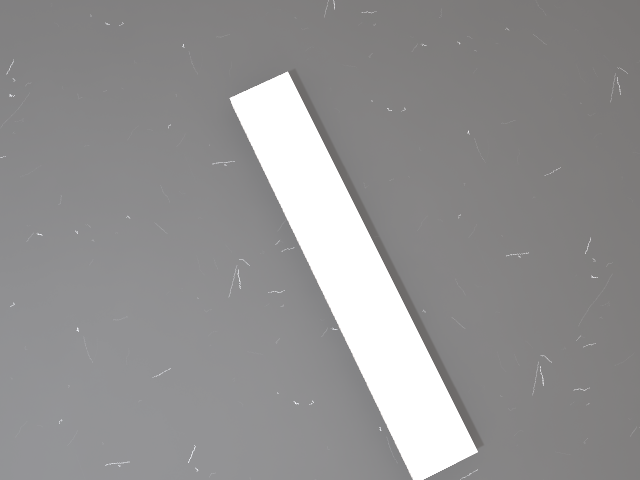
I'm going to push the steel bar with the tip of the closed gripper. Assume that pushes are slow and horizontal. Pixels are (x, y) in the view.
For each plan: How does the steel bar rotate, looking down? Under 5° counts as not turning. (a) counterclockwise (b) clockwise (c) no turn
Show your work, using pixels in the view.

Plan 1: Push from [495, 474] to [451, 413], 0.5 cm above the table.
Center of mass: [348, 269]
The line of the push goes through the center of mass.
That leaves almost no lever to turn it.
Answer: c
